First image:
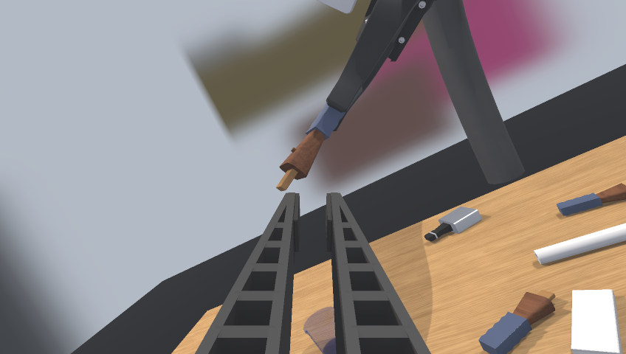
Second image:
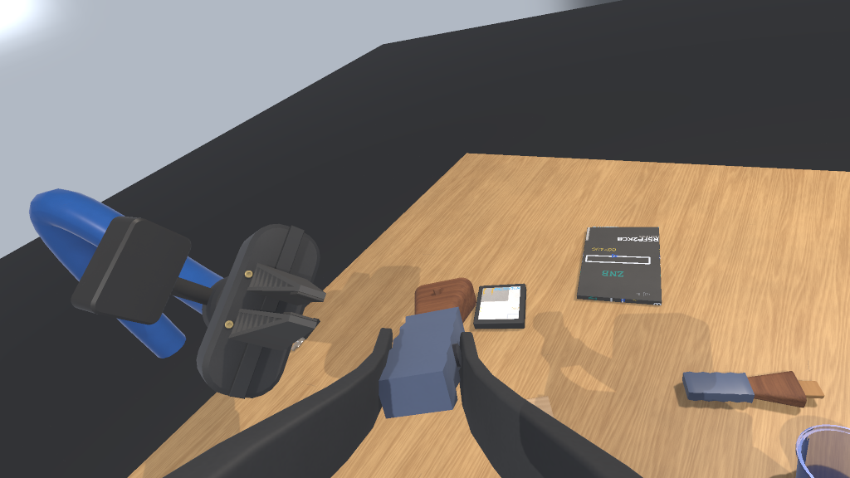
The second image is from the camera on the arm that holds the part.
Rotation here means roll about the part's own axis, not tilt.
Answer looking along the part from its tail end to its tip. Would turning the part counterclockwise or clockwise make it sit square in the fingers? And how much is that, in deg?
Clockwise, 17°
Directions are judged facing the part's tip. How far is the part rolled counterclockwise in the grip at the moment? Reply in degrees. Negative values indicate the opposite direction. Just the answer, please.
-17
